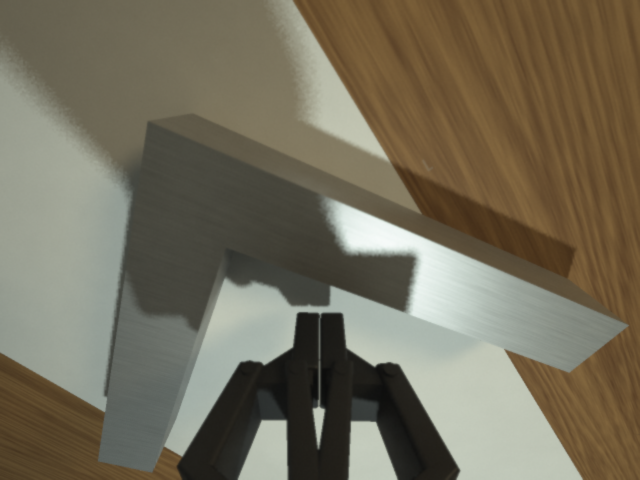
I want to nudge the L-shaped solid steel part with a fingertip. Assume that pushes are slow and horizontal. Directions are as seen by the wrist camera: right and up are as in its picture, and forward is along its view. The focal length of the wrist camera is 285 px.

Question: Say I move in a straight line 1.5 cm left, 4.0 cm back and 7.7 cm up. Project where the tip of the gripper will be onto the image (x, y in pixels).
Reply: (265, 97)

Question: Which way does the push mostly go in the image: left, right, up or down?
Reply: up

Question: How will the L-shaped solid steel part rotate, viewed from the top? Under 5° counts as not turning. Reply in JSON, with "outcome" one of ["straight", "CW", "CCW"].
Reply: {"outcome": "CCW"}

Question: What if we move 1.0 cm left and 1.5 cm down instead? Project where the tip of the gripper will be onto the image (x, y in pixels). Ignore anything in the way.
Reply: (295, 367)

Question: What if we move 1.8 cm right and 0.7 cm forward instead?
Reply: (359, 326)
